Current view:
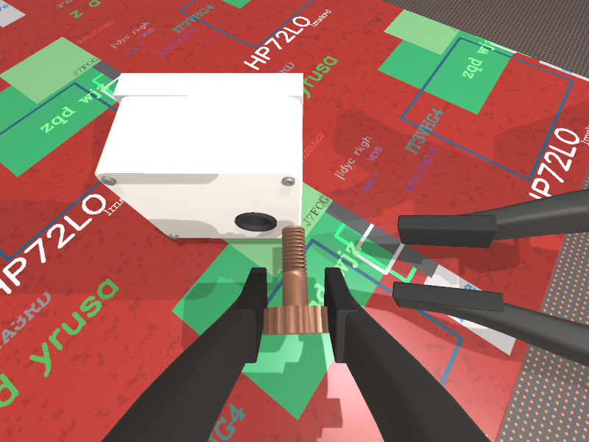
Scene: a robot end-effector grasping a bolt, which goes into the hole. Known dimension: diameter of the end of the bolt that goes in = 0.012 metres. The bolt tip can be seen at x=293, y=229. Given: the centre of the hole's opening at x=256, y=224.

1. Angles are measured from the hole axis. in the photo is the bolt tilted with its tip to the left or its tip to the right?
left
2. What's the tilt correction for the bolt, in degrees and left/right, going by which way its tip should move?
2° right
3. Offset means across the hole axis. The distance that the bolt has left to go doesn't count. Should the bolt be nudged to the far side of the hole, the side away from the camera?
Yes
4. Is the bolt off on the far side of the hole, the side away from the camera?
No
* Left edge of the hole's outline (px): x=243, y=223
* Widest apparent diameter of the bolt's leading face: 23 px
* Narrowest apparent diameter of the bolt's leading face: 9 px
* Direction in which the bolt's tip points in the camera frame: [-0.03, -0.92, 0.40]
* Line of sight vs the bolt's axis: 68 degrees
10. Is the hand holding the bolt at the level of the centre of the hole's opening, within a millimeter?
No
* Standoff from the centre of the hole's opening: 4.8 mm
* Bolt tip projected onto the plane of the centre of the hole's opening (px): x=293, y=220
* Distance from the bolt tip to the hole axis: 20.2 mm
